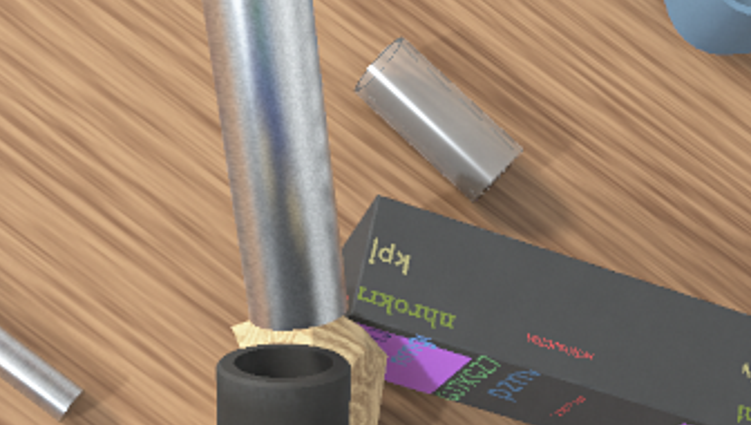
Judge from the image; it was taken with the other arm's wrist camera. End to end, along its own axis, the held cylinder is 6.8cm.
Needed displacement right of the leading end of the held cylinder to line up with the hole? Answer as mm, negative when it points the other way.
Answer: -1

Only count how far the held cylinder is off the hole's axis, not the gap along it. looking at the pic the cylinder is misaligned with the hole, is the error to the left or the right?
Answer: to the right

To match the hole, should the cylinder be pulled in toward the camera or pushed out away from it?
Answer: Pushed out

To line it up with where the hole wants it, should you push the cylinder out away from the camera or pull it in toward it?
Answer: Push out

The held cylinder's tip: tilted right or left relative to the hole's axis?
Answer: Right

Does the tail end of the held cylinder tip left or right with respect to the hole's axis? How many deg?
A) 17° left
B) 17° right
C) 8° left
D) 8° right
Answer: C

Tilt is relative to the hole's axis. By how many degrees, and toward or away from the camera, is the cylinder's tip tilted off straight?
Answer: 4 degrees, away from the camera.

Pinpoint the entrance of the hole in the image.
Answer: (283, 362)

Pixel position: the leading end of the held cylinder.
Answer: (298, 312)

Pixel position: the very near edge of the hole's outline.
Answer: (283, 378)

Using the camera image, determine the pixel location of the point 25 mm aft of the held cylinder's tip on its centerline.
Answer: (262, 38)

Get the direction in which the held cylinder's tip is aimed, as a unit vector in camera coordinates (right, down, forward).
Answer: [0.13, 0.91, 0.40]

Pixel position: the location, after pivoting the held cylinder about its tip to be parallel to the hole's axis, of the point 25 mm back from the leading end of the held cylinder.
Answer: (300, 33)

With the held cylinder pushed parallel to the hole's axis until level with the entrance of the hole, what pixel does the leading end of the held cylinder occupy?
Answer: (298, 369)
